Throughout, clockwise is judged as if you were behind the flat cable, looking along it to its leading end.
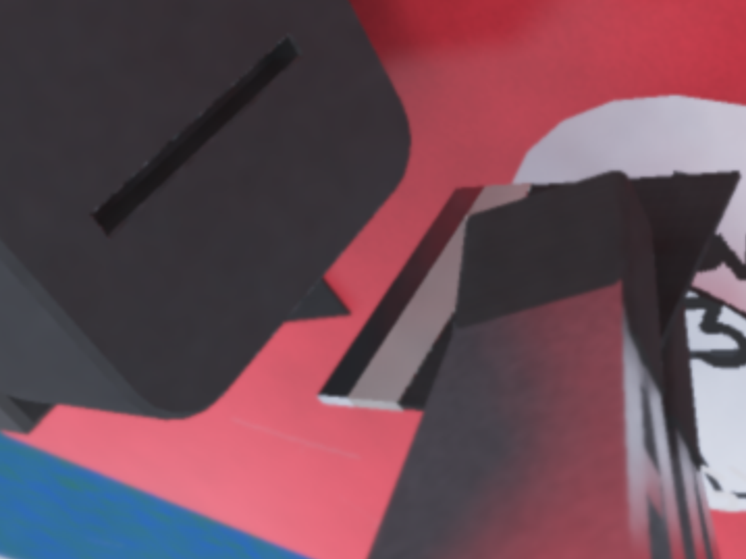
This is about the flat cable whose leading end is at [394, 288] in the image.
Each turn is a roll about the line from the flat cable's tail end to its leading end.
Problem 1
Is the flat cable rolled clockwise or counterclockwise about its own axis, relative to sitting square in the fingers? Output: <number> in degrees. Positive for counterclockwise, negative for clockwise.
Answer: 0
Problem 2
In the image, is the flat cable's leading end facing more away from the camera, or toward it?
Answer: Away
